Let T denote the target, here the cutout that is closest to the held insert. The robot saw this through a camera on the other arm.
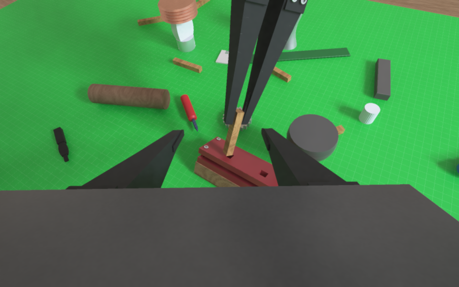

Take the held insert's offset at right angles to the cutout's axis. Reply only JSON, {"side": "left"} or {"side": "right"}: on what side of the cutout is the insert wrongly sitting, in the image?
{"side": "left"}
